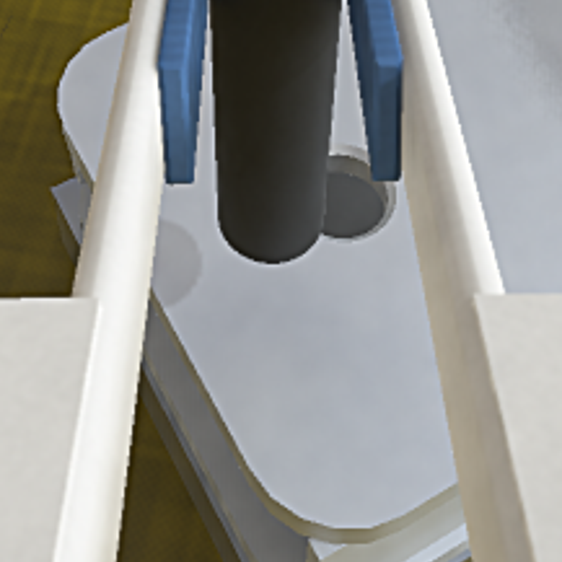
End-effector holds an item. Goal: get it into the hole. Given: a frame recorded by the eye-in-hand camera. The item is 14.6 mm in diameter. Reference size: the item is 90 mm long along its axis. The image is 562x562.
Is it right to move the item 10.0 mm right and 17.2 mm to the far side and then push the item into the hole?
Yes. It's already straight, so go ahead.
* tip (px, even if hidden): [270, 219]
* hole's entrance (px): [340, 191]
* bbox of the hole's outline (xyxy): [292, 150, 388, 234]
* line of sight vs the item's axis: 29.6°
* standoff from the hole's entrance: 19.7 mm
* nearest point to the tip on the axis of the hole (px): [347, 120]
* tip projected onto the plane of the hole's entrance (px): [269, 286]
